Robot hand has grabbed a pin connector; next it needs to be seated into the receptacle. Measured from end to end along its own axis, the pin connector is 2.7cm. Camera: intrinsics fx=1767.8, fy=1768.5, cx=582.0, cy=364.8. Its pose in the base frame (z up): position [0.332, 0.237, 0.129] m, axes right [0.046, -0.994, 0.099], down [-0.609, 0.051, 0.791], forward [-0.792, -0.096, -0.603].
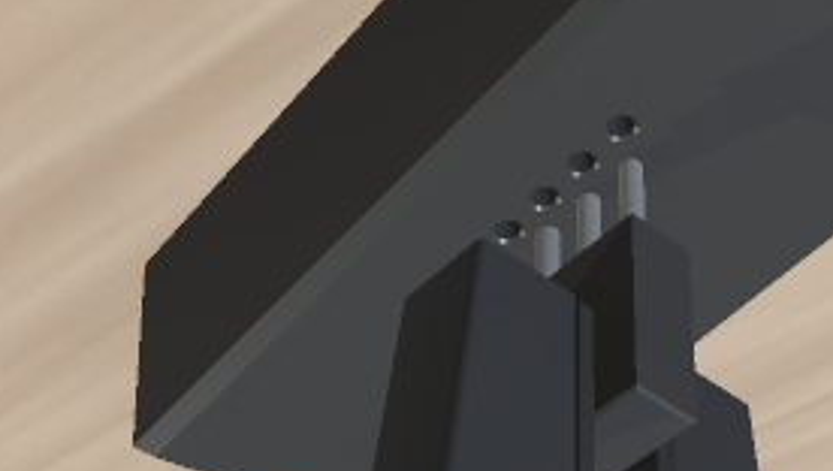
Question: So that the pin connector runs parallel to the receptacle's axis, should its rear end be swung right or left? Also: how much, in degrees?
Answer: Right, 5°
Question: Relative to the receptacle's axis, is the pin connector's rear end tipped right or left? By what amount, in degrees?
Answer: Left, 5°
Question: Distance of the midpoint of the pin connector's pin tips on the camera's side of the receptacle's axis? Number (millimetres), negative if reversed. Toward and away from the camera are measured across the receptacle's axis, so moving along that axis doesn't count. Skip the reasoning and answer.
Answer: 0
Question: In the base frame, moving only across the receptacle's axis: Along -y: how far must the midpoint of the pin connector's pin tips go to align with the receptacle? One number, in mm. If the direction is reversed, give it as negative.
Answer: 0
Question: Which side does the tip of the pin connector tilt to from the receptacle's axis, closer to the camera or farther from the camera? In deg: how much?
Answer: Farther, 5°
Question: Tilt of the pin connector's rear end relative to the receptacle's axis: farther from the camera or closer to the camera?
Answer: Closer
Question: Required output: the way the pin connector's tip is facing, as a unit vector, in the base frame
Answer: [-0.07, -0.10, -0.99]
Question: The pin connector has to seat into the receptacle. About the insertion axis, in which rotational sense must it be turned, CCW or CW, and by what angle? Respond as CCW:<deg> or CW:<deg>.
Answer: CCW:3
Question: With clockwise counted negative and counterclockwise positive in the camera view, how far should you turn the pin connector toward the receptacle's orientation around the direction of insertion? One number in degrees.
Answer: +3°
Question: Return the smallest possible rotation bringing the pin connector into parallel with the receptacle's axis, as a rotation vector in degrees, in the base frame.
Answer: [6, -4, 0]
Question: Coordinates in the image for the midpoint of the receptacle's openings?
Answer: (562, 181)
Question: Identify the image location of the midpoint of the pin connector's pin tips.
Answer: (567, 218)
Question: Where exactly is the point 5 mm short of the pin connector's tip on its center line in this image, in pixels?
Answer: (567, 260)
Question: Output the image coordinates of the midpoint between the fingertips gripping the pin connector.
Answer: (582, 356)
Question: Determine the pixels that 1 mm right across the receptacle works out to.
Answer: 11.8
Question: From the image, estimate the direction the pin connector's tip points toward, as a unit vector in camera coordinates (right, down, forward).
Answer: [0.00, -0.75, 0.66]
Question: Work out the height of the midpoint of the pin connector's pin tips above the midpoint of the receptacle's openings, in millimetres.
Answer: 4 mm
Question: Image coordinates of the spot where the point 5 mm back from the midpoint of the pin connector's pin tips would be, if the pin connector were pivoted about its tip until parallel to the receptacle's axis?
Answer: (573, 263)
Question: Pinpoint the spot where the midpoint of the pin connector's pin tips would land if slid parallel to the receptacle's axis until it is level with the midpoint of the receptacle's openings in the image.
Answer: (563, 181)
